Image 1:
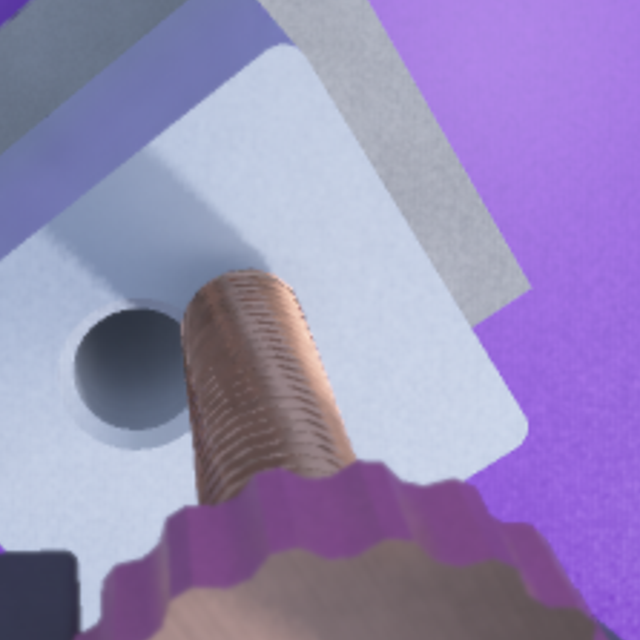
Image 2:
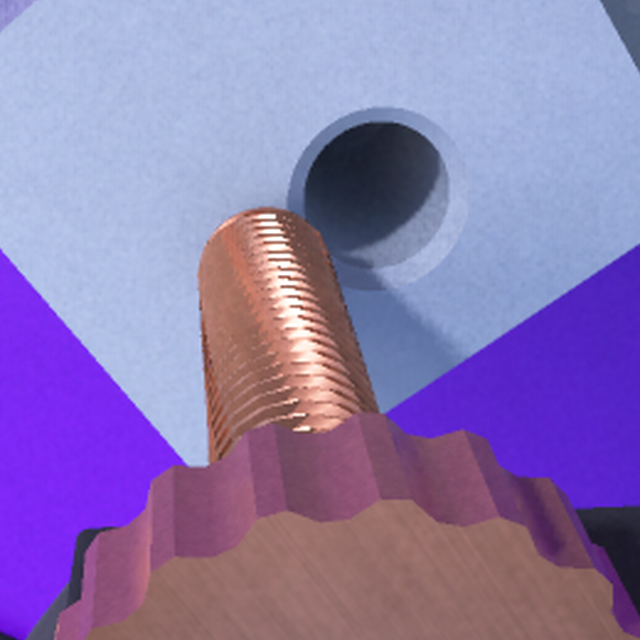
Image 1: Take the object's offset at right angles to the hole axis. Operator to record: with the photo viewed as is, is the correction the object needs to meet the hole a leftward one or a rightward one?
Leftward
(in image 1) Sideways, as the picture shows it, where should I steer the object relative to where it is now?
Further left
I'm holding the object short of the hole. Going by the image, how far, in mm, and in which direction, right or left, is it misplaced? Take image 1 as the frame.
14.2 mm, right
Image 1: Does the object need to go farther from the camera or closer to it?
Farther from the camera, by 4.4 mm.
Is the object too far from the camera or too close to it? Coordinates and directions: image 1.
Too close to the camera, by 4.4 mm.
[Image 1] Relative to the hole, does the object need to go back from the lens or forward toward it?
Back from the lens, 4.4 mm.
